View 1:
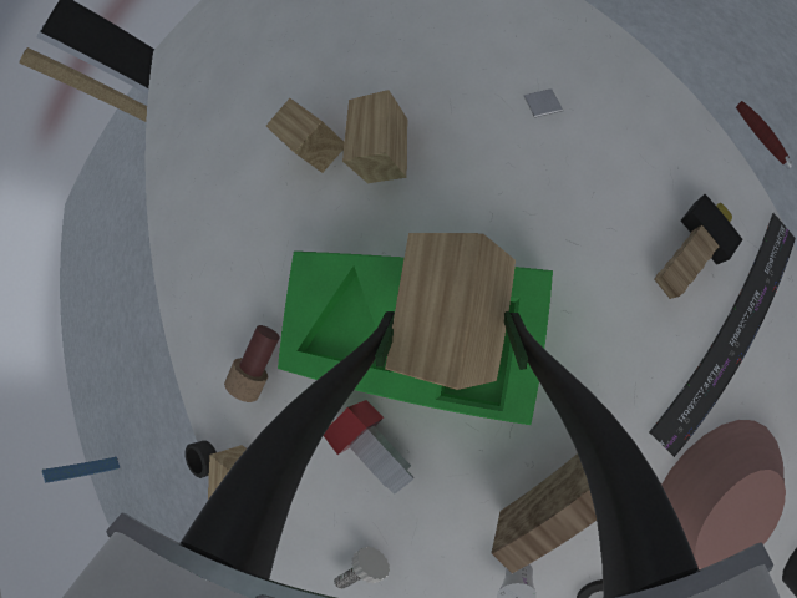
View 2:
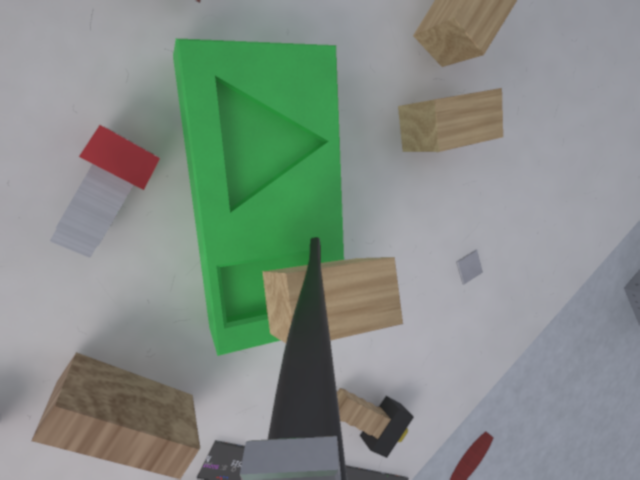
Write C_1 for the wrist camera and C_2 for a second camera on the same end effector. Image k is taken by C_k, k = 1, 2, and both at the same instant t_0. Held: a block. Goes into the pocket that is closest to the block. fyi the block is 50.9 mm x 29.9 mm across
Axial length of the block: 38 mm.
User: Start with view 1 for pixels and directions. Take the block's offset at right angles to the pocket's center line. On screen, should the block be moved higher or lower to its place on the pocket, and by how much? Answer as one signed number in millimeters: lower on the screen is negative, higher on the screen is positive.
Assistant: -16.2 mm
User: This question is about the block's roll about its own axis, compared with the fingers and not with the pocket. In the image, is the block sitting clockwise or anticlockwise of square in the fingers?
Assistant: clockwise
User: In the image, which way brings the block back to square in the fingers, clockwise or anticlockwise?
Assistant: anticlockwise
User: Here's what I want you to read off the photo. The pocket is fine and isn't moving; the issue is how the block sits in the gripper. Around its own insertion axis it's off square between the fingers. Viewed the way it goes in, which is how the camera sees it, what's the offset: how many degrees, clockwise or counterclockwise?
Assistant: 10 degrees clockwise
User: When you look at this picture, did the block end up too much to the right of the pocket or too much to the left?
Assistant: right
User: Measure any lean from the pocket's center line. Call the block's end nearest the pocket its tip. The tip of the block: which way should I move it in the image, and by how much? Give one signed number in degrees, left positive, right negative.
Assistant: 15°
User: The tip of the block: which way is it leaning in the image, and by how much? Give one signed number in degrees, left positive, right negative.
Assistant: -15°
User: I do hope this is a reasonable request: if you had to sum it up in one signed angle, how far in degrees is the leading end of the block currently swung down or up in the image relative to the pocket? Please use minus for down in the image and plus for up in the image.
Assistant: -3°
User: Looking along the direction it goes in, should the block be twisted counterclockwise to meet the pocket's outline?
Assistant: Yes.
